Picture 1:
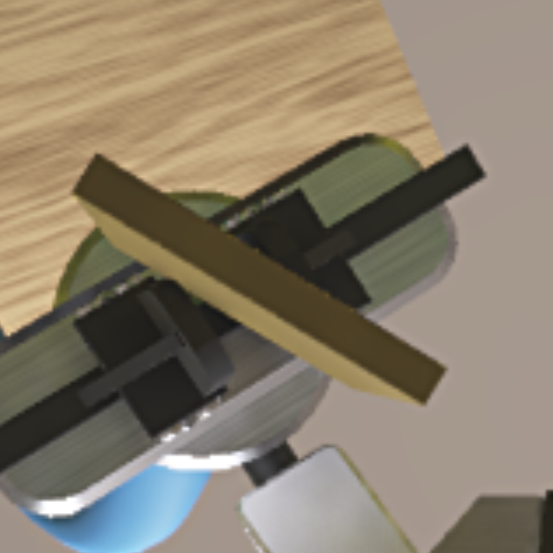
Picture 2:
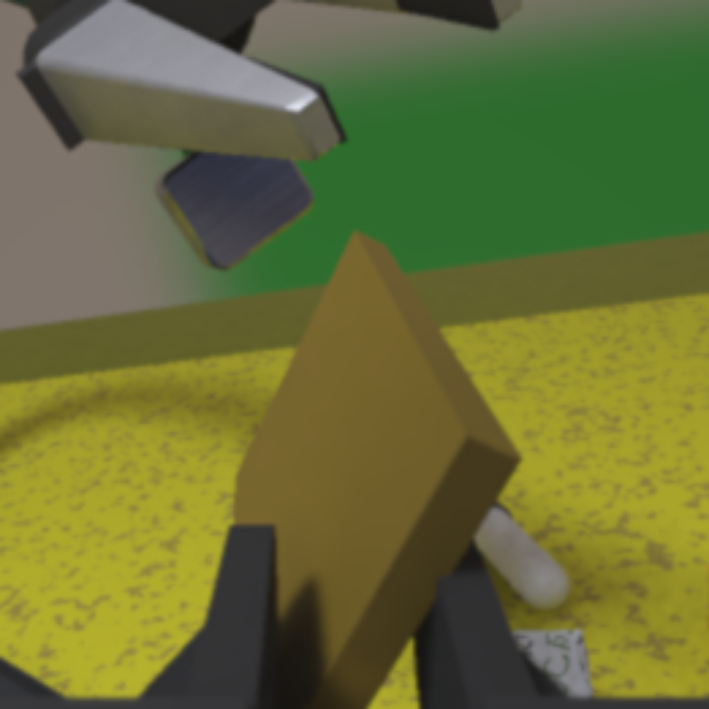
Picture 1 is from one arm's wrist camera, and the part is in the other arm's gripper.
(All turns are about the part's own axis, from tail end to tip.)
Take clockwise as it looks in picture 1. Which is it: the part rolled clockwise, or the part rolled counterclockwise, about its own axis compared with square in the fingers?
Counterclockwise

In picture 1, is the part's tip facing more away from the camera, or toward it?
Toward

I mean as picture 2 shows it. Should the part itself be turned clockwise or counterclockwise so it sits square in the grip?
Counterclockwise

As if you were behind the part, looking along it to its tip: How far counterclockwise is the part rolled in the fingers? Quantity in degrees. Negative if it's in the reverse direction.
-26

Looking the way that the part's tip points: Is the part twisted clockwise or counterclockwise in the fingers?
Clockwise
